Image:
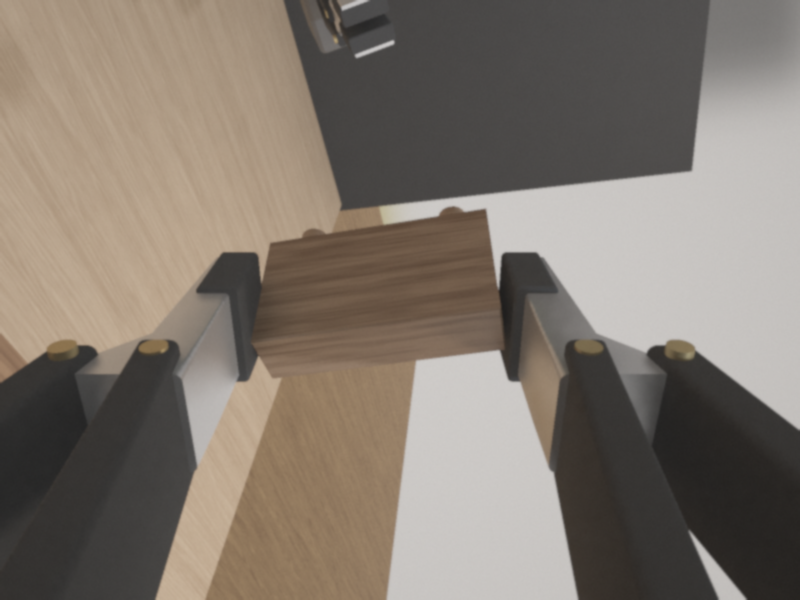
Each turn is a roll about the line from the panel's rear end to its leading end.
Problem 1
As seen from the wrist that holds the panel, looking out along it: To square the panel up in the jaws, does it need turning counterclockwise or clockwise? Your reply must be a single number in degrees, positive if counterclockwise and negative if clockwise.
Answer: -12
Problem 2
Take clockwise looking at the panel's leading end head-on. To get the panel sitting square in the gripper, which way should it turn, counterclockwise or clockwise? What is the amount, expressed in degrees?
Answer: Counterclockwise, 12 deg
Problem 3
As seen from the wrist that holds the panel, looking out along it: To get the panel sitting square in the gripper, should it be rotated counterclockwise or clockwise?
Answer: Clockwise
